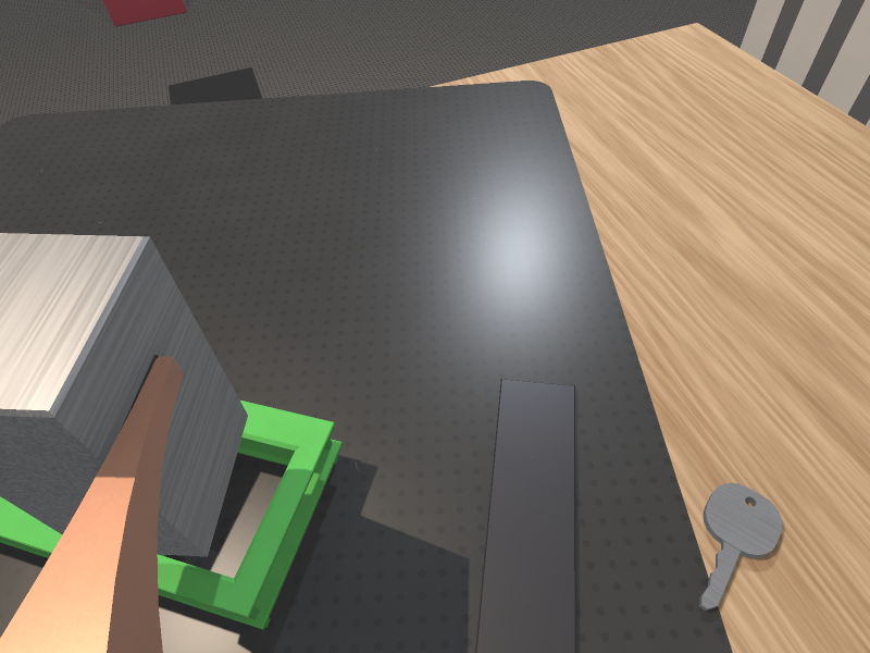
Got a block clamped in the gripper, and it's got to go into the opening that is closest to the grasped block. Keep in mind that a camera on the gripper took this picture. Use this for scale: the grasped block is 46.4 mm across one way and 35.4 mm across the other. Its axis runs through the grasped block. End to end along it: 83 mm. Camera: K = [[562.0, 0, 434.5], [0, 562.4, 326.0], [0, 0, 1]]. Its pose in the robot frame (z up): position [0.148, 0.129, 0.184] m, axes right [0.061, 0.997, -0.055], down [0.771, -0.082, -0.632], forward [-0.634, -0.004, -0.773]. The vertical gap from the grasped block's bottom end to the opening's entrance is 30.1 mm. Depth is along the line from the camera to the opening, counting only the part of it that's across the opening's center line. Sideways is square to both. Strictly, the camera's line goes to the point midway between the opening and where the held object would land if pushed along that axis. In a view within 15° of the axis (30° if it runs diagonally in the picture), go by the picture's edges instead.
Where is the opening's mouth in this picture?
(220, 496)
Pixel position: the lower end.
(175, 479)
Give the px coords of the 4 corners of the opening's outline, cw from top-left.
(209, 428), (294, 449), (233, 577), (138, 547)
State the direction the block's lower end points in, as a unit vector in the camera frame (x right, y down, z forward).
[0.01, 0.62, 0.78]
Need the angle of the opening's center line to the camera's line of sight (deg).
32
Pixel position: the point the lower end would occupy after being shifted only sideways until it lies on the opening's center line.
(188, 459)
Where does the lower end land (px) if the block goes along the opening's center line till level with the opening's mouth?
(209, 514)
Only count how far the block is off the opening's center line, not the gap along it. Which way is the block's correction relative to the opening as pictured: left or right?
Right
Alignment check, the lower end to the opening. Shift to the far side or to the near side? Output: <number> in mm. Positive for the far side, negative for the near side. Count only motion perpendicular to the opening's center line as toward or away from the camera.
+2.7
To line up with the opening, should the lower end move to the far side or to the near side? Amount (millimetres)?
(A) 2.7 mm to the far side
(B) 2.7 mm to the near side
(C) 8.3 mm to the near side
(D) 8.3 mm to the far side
A
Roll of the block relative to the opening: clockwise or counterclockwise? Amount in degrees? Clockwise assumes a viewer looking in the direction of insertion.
13 deg counterclockwise
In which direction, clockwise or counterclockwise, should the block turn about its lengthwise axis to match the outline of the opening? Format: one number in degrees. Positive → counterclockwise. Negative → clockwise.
-13
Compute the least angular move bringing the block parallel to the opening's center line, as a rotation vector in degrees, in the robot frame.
[2, -1, 0]
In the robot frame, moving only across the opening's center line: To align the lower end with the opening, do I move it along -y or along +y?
+y
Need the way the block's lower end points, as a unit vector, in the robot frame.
[-0.02, -0.04, -1.00]
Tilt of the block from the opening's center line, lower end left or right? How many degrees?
1 deg left
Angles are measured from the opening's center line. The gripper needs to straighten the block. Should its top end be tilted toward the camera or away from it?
away
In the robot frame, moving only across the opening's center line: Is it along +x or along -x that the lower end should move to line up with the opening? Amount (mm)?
6.6 mm -x
